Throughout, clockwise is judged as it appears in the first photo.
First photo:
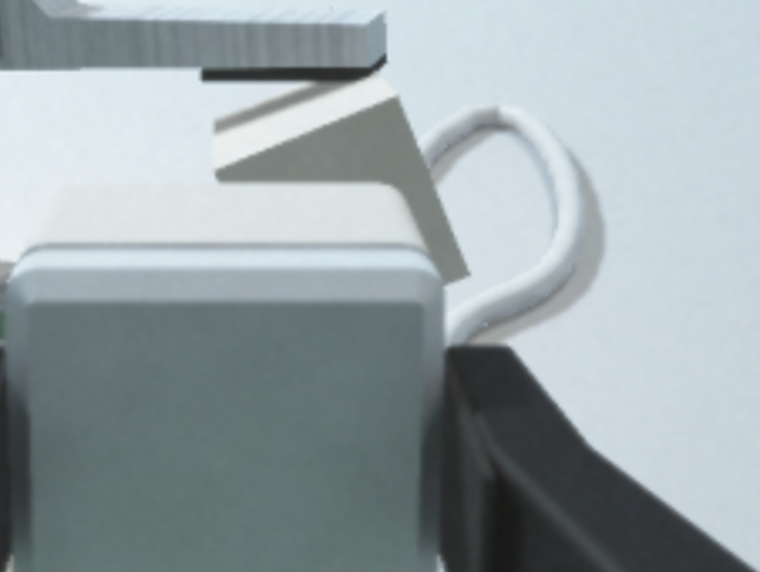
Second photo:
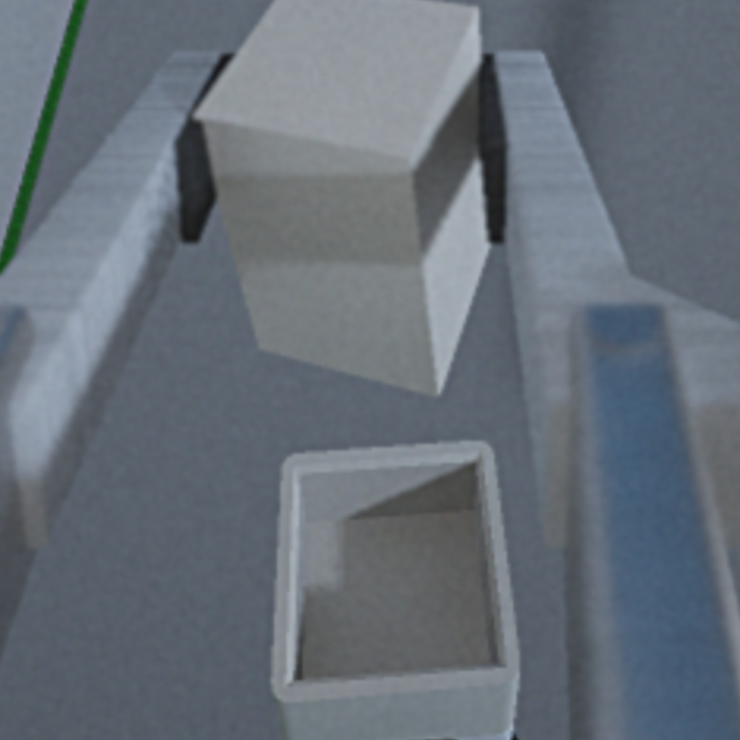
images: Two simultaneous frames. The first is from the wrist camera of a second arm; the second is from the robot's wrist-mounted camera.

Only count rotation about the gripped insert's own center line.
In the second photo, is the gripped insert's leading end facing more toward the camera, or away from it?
Away

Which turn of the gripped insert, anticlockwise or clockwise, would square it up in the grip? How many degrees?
Clockwise, 18.1 degrees
